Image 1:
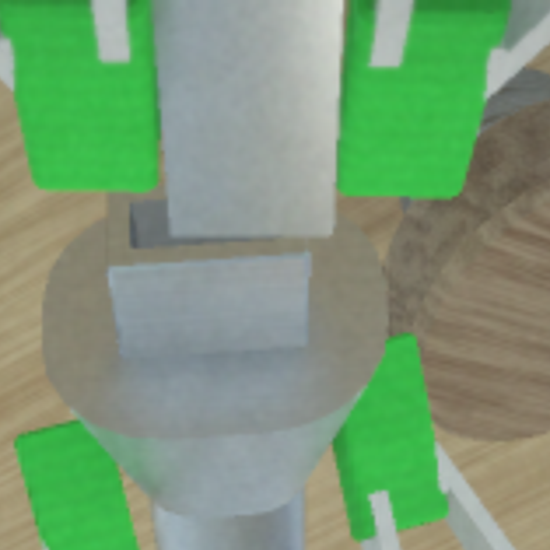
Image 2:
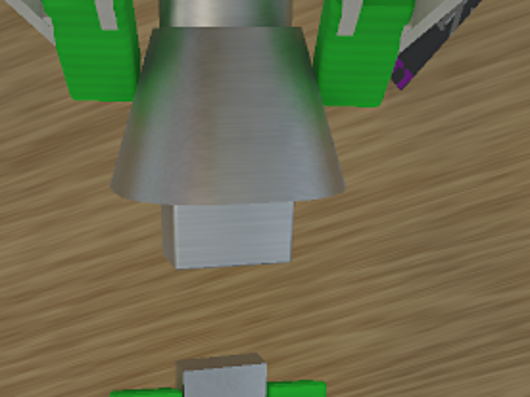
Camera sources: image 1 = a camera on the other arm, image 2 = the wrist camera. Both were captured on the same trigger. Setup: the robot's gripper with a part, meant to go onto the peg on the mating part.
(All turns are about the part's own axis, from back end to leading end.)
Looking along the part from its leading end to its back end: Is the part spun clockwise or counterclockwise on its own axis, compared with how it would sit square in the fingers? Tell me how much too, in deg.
15° clockwise
